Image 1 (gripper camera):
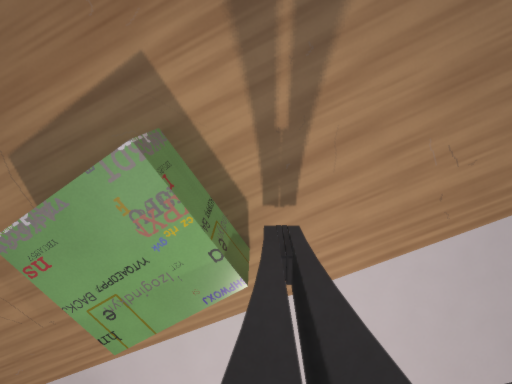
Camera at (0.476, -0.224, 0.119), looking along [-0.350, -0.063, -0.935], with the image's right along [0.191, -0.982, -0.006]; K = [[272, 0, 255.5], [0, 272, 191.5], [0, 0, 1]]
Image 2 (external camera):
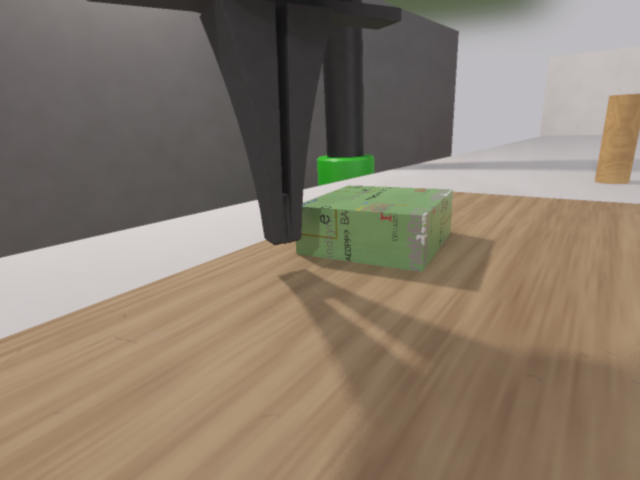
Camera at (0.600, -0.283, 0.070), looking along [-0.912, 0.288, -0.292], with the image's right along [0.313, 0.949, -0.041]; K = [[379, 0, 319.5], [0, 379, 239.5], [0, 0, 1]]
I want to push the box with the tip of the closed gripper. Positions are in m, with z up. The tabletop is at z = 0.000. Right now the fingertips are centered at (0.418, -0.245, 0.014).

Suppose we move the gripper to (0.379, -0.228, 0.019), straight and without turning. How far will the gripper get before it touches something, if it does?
About 0.012 m
